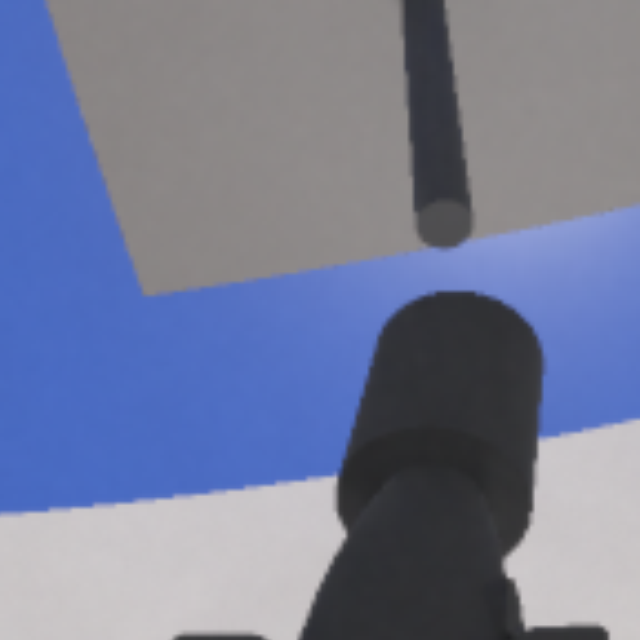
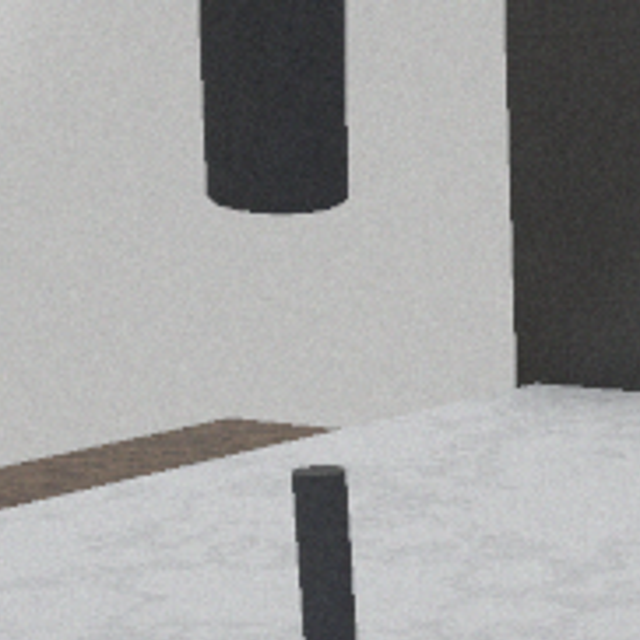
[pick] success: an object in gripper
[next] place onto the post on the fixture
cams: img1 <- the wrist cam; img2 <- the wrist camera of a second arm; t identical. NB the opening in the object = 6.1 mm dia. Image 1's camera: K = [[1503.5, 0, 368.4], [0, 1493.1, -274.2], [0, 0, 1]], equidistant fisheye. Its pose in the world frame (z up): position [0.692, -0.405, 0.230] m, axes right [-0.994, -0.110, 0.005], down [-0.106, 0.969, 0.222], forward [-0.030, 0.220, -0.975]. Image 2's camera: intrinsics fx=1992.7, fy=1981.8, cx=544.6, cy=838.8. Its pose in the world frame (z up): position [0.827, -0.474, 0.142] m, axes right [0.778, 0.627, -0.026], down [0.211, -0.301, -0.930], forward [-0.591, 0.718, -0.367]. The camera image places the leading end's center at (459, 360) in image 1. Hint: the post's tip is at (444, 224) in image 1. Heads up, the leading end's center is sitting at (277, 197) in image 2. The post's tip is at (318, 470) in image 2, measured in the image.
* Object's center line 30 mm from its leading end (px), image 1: (417, 588)
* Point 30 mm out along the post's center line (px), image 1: (462, 412)
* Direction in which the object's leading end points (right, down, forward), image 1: [0.14, -0.12, 0.98]
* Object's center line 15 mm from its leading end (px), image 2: (273, 37)
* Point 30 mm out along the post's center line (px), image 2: (298, 172)
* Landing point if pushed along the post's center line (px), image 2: (297, 477)
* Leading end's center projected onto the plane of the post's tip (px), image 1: (442, 192)

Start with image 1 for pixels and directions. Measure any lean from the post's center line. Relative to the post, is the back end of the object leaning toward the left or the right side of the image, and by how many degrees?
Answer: Toward the left side, 8 degrees

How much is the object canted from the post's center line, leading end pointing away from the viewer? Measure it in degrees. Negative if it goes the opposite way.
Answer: 7

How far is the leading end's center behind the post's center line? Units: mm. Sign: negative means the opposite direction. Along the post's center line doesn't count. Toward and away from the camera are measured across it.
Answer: -4

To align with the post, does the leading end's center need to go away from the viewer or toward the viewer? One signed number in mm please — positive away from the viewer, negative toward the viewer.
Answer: 4

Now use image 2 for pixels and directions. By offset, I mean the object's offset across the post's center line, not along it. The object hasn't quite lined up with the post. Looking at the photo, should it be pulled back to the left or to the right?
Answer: It should be pulled back to the right.
